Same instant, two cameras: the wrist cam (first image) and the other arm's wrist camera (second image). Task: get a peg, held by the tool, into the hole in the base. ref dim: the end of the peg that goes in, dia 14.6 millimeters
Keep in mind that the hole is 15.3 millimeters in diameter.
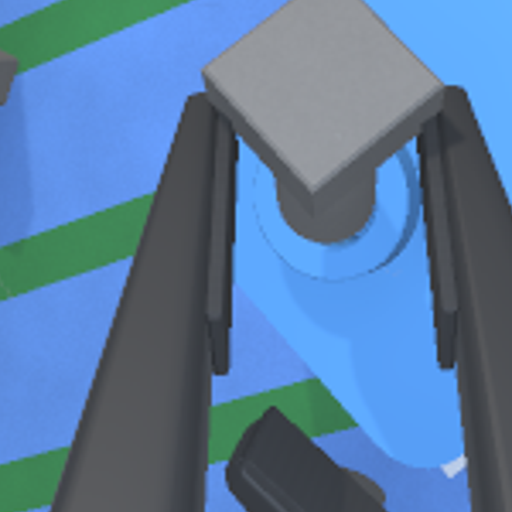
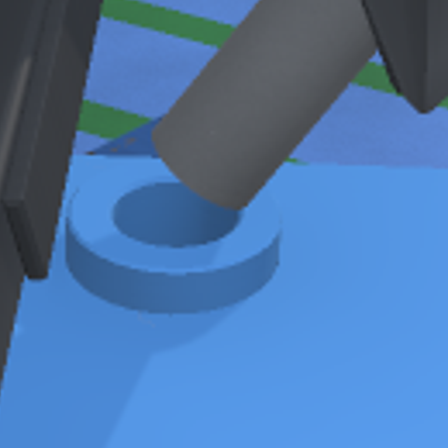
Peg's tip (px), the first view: (326, 196)
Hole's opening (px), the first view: (327, 197)
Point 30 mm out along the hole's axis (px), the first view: (238, 221)
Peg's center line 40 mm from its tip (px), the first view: (322, 92)
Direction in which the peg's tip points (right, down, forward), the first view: [0.03, 0.39, 0.92]
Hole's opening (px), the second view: (175, 210)
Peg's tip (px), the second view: (201, 166)
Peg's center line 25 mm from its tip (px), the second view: (329, 12)
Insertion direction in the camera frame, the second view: [-0.11, 0.93, 0.36]
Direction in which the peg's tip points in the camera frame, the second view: [-0.63, 0.75, 0.19]
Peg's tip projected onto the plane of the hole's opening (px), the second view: (198, 216)
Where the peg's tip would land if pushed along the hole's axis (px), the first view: (344, 191)
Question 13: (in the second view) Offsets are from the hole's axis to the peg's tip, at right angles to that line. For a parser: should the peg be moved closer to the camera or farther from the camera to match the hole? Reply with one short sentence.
It should be moved farther from the camera.
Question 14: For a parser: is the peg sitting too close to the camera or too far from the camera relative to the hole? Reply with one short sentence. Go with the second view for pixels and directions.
It is too close to the camera.
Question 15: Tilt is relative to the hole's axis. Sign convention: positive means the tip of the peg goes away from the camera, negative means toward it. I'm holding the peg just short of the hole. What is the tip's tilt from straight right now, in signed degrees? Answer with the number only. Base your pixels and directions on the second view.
-3
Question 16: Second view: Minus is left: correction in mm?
-3 mm
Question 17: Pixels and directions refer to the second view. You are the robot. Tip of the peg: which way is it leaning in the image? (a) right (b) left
b
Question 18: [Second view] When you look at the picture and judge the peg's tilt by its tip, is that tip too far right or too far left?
The tip is too far left.
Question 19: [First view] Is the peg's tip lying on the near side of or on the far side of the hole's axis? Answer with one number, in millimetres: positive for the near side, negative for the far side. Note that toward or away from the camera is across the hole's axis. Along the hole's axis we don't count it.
3
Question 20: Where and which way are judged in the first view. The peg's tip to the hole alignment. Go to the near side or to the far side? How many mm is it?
Far side, 3 mm
